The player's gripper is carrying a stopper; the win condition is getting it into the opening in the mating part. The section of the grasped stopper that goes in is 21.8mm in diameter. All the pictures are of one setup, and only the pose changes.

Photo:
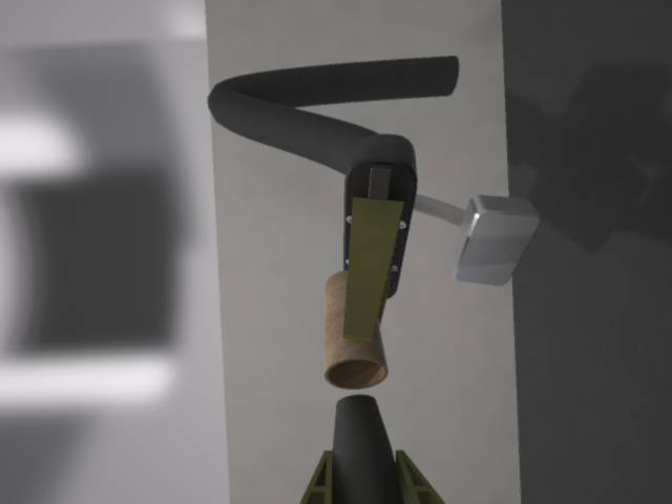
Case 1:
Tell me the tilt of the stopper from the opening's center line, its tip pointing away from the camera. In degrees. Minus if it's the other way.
-1.0
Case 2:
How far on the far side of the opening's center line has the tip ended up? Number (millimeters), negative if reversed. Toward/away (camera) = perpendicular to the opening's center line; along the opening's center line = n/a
+15.6
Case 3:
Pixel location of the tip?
(356, 403)

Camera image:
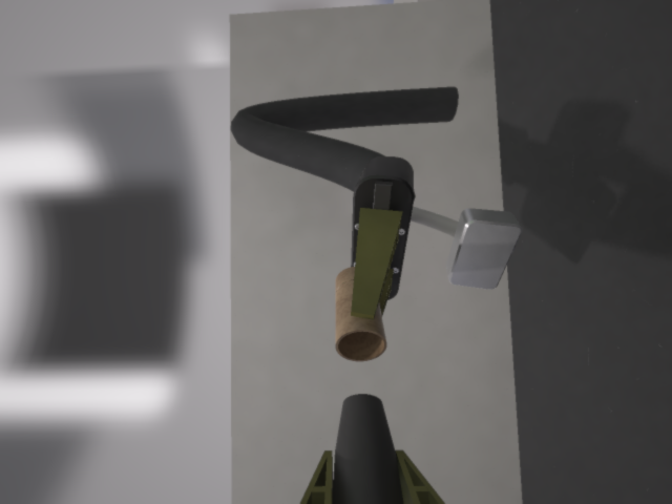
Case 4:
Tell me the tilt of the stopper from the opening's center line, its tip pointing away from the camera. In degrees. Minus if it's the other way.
+0.3
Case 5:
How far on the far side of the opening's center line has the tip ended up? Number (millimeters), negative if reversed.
+5.4
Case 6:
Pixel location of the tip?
(362, 404)

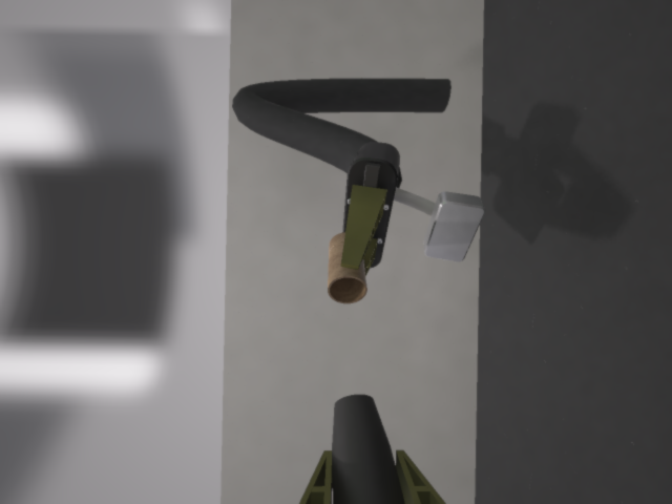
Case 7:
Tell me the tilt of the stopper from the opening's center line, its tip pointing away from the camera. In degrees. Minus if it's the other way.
-0.8
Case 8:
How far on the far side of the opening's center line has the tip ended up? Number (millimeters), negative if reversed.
-2.7
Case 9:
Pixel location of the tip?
(354, 403)
